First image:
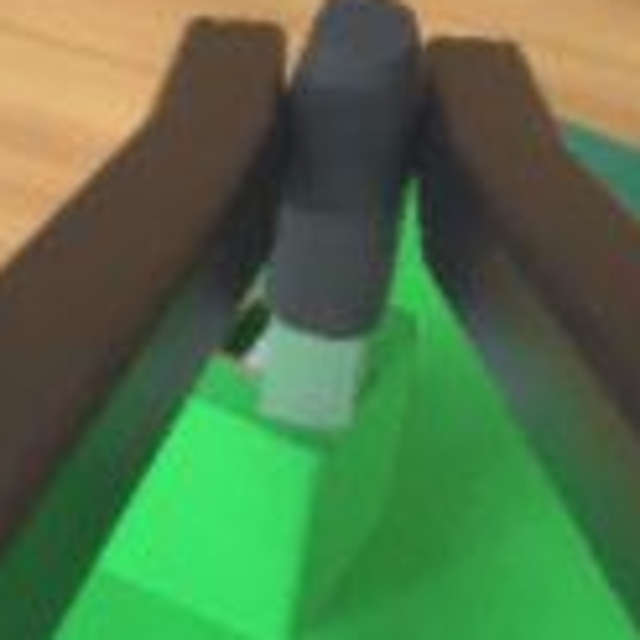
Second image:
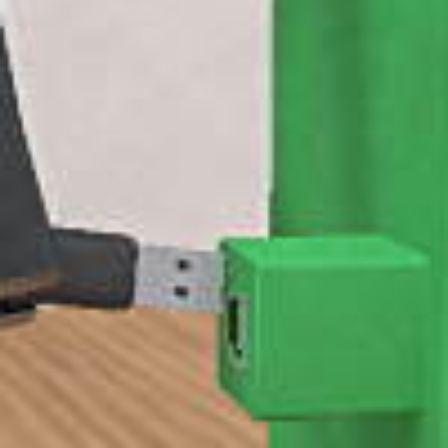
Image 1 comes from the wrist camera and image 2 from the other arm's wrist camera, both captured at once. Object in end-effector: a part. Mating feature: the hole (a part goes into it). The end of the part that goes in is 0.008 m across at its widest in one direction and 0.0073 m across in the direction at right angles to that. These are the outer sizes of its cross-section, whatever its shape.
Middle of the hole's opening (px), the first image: x=270, y=339
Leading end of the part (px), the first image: x=314, y=392
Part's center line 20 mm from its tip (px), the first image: x=337, y=225
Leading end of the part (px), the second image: x=218, y=283
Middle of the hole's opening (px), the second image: x=235, y=327
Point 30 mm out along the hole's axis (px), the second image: x=3, y=334
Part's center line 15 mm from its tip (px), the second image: x=107, y=271
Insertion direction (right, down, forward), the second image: [0.92, -0.07, 0.40]
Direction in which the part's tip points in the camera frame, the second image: [0.91, 0.05, 0.41]
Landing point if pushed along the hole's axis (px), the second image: x=224, y=283
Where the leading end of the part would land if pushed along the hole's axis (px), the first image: x=313, y=399
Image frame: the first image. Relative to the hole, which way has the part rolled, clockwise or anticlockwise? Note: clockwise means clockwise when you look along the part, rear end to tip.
Anticlockwise
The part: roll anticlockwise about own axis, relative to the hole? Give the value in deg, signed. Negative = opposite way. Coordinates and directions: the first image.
10
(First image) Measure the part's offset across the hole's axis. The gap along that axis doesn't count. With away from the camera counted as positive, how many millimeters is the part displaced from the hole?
-6.8 mm
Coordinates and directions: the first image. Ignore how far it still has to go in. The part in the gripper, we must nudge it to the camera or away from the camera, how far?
Away from the camera, 6.8 mm.
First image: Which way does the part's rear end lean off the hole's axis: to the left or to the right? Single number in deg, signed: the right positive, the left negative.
-1
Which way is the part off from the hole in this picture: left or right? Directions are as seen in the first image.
right
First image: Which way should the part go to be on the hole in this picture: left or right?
left
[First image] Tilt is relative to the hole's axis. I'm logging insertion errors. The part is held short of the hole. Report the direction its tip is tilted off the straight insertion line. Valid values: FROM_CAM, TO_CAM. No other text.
FROM_CAM
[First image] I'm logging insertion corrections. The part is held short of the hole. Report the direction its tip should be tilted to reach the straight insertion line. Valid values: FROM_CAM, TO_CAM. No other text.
TO_CAM
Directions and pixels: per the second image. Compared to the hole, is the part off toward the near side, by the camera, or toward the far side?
Toward the far side, 5.6 mm.
